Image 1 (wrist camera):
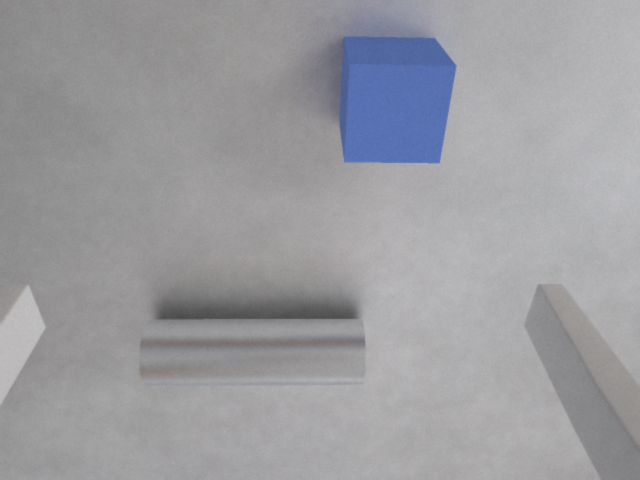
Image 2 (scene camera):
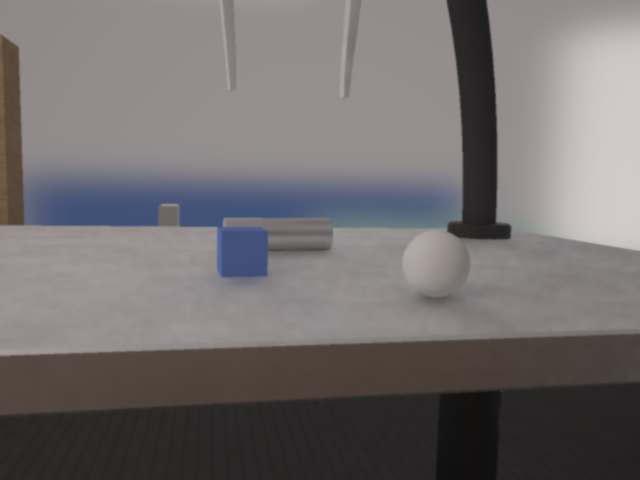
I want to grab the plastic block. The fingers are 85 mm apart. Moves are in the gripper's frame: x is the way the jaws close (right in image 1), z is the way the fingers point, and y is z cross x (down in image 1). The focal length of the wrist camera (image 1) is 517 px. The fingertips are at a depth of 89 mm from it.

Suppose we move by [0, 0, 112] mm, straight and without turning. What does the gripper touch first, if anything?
The plastic block

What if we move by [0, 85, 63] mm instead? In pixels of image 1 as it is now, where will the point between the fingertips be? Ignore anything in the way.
[298, 360]

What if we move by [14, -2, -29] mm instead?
[388, 452]

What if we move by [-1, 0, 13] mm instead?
[285, 260]

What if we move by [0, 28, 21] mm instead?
[290, 334]

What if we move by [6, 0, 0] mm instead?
[321, 306]

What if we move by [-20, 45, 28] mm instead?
[217, 359]

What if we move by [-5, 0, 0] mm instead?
[257, 306]

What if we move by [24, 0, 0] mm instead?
[427, 306]
